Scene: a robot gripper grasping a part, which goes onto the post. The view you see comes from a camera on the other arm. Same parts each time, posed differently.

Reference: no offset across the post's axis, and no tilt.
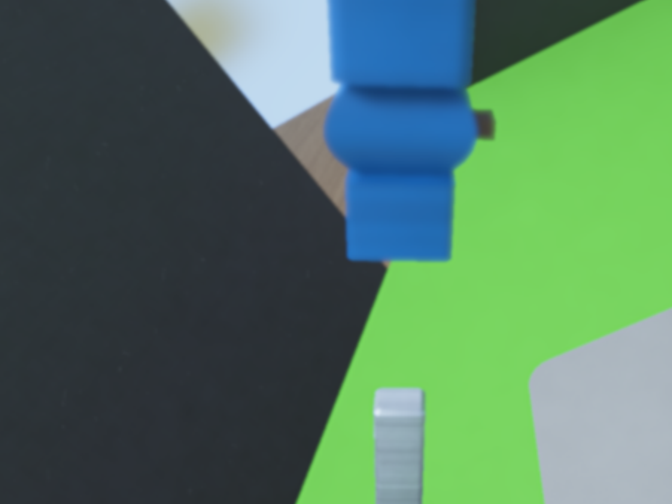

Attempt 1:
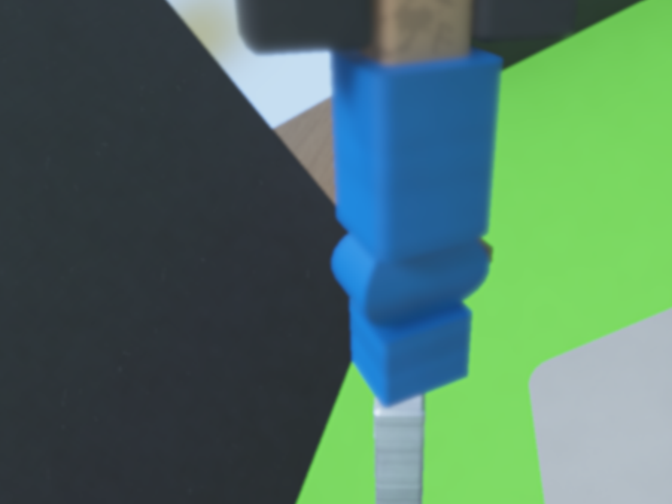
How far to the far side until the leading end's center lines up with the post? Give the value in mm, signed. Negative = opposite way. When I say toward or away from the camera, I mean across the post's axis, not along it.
4
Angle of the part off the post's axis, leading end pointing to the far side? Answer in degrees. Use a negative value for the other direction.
0
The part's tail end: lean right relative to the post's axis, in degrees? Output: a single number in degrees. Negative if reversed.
0
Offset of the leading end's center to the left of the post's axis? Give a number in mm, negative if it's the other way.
-1
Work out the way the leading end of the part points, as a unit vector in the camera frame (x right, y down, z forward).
[-0.03, 0.90, 0.44]

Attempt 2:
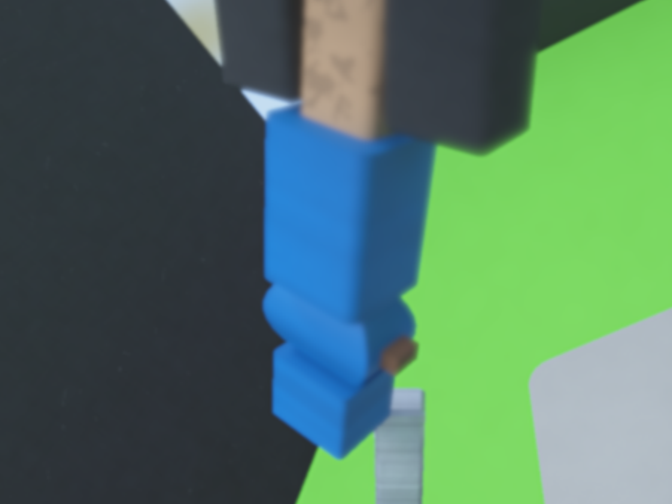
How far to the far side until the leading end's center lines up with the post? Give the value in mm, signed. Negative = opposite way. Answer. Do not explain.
4
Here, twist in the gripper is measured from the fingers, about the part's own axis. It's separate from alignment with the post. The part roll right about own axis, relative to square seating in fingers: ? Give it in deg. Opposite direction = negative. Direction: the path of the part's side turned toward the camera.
0
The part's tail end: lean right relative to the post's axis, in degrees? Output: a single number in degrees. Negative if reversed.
6
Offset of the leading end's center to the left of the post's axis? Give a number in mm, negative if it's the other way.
8
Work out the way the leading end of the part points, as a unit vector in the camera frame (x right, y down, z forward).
[-0.13, 0.89, 0.43]

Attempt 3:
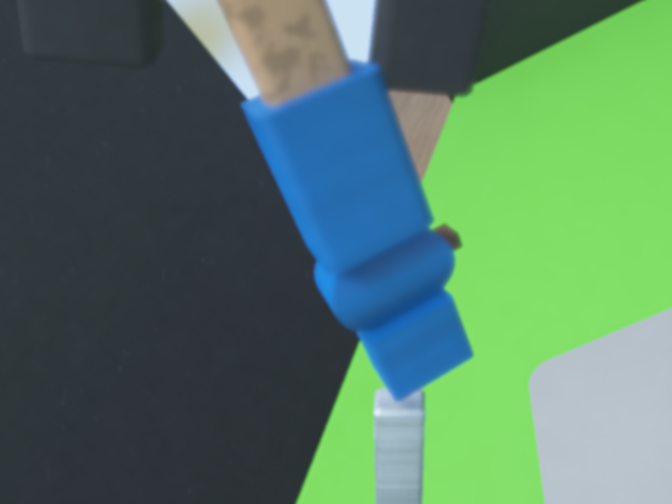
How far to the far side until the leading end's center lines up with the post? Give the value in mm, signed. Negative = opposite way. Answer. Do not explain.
0
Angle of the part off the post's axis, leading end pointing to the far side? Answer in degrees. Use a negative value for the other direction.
-1
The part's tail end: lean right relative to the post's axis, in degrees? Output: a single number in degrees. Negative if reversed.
-19
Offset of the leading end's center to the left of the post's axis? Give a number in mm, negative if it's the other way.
-3
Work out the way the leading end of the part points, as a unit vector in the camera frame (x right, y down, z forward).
[0.30, 0.86, 0.42]

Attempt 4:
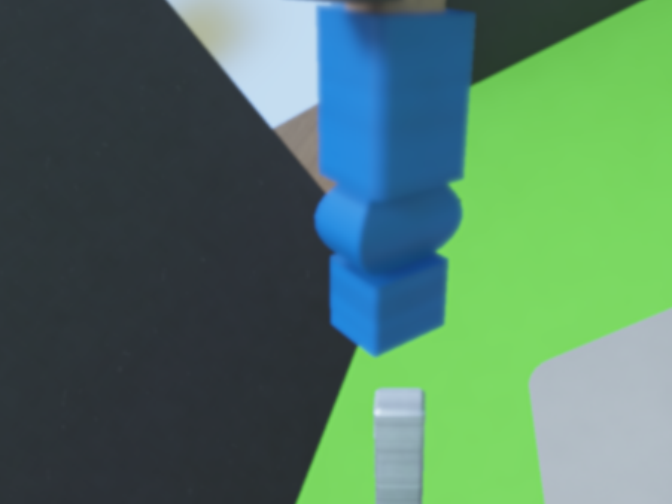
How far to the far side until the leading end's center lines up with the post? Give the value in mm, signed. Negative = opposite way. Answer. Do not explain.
-1
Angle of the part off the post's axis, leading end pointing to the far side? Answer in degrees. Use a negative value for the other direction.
-5
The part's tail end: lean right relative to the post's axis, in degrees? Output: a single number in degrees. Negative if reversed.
1
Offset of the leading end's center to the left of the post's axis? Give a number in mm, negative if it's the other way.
1
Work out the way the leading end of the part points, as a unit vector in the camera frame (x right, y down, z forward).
[-0.05, 0.93, 0.36]

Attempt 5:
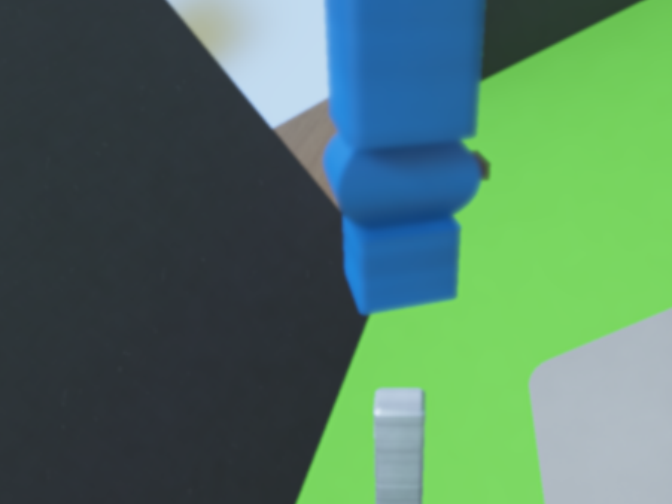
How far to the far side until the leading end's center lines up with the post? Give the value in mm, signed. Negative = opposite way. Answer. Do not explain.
1
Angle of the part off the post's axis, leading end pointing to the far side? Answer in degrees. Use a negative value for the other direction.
0
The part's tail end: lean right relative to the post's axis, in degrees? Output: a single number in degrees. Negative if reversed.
0
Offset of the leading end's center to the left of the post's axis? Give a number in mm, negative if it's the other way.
0
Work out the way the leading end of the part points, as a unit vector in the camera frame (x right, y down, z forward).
[-0.03, 0.90, 0.44]

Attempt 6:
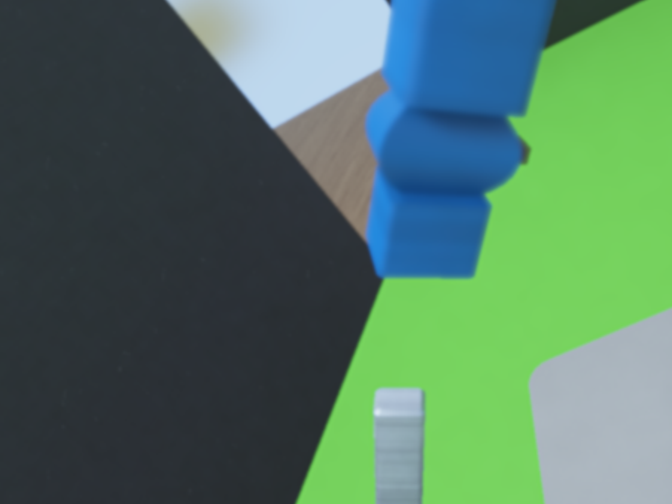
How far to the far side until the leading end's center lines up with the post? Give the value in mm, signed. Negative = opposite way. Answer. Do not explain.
0
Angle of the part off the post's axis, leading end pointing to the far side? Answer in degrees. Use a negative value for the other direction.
0
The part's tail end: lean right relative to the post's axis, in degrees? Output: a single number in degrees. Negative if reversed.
9
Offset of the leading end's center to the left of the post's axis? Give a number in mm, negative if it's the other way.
-2
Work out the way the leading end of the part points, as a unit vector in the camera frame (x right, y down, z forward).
[-0.18, 0.89, 0.42]

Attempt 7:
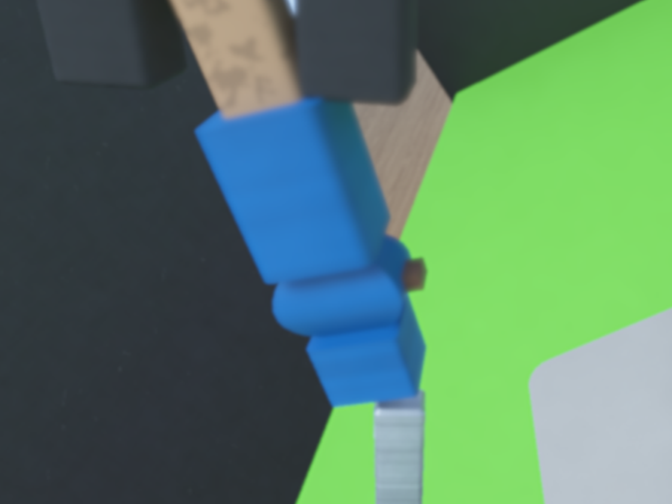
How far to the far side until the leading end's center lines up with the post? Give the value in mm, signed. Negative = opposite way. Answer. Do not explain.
0
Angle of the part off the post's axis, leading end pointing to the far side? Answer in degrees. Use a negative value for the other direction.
-1
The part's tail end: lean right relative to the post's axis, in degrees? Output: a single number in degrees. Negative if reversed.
-17
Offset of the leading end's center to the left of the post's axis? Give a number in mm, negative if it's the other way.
2
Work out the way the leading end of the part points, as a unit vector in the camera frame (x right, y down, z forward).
[0.26, 0.87, 0.42]
